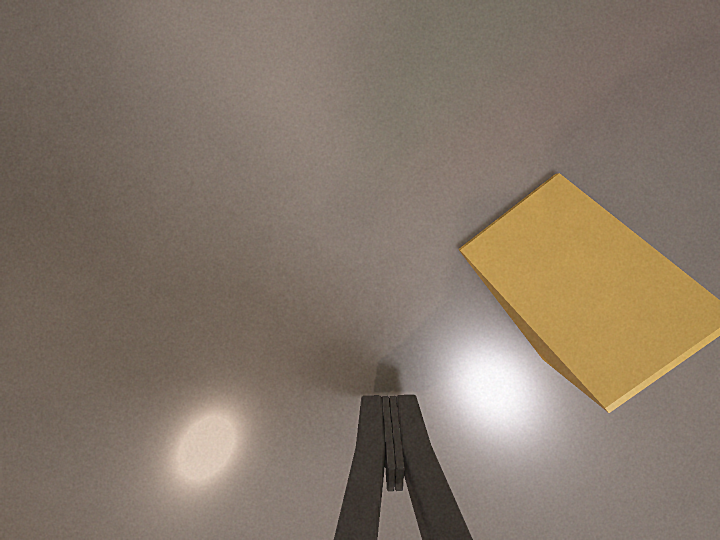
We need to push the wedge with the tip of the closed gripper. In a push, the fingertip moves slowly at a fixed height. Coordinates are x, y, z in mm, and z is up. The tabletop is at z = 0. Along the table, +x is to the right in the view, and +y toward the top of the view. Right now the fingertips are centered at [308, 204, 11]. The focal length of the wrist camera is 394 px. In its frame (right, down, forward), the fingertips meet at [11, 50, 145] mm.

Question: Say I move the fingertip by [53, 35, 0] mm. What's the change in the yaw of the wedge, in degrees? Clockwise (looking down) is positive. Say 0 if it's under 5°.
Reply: 0
